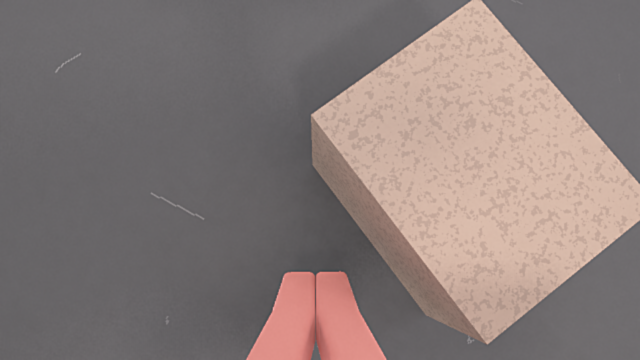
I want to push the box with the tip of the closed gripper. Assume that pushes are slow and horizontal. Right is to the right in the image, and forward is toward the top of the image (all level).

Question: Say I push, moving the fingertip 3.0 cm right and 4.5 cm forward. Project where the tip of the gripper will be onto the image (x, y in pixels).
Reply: [405, 148]

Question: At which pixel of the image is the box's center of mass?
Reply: [447, 180]

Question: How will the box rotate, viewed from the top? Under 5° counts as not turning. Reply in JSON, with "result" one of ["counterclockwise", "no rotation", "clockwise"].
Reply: {"result": "clockwise"}
